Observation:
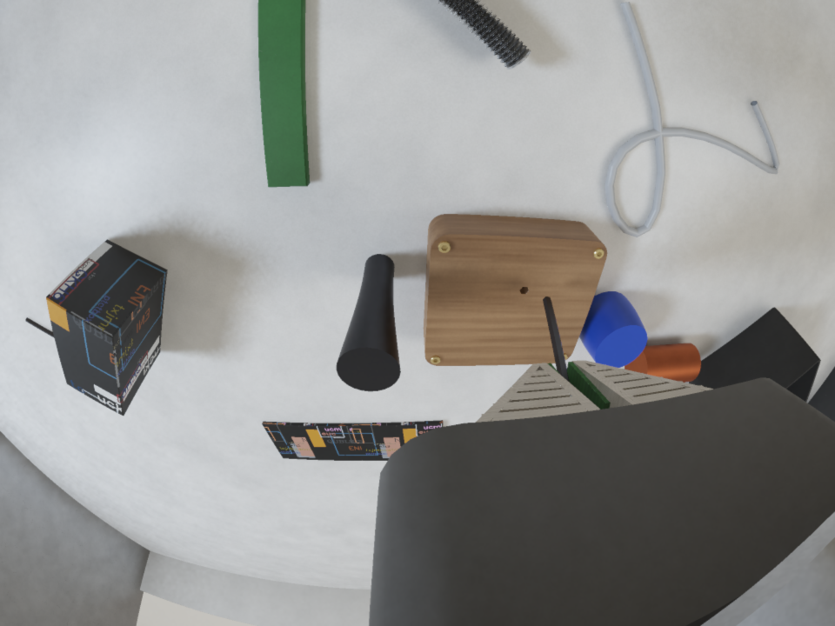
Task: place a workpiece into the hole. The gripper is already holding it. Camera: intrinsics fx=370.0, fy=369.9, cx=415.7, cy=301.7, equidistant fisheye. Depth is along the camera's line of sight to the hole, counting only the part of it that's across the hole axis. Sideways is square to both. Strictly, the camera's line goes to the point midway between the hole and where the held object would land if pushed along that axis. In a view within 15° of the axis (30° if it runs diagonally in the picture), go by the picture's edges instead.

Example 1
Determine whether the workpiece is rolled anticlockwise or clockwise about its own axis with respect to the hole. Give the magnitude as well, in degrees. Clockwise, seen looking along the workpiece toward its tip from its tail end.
Can't tell exactly from this view: probably between 28.0° clockwise and 6.0° anticlockwise. I'd look again from closer, or from another side.
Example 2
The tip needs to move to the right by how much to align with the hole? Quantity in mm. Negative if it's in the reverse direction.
-8
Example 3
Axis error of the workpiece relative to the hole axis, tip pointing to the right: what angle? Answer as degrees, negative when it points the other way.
+8.2
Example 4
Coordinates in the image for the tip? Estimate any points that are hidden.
(546, 299)
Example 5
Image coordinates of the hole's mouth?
(524, 290)
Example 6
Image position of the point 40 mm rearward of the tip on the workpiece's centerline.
(561, 368)
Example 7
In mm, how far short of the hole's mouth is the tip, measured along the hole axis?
11 mm
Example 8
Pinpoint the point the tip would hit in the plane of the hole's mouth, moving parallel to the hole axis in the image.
(539, 285)
